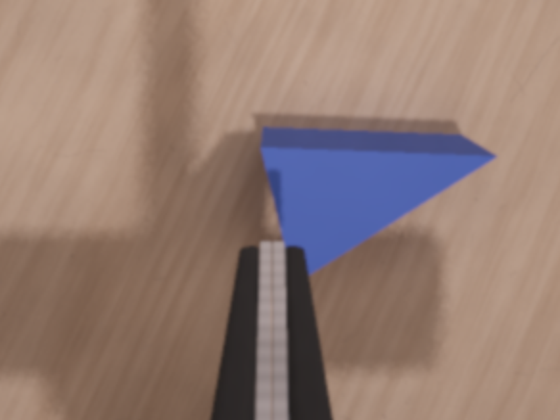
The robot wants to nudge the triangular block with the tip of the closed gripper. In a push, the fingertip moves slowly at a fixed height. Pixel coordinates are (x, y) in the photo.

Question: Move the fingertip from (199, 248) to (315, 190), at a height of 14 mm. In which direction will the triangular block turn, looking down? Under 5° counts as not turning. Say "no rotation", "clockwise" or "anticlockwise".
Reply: no rotation

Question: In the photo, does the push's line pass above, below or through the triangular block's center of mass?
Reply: Through it

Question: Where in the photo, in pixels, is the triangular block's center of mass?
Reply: (344, 180)
